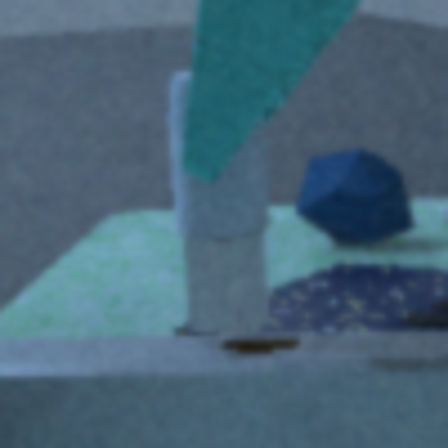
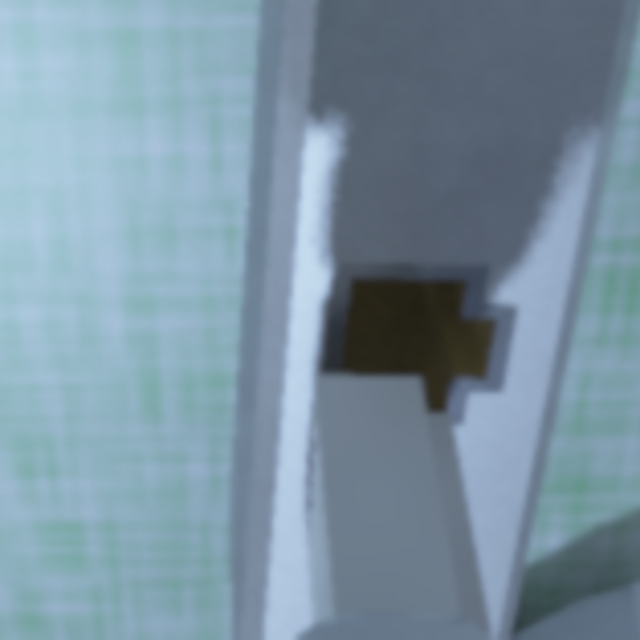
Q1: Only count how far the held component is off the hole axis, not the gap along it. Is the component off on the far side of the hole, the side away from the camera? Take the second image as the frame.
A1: Yes
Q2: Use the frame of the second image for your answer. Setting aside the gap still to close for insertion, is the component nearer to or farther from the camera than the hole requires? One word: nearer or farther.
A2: farther
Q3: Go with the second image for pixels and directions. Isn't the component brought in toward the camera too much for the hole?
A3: No
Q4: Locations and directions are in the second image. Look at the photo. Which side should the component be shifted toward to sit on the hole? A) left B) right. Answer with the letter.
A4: B
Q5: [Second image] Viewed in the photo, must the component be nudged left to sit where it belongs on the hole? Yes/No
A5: No
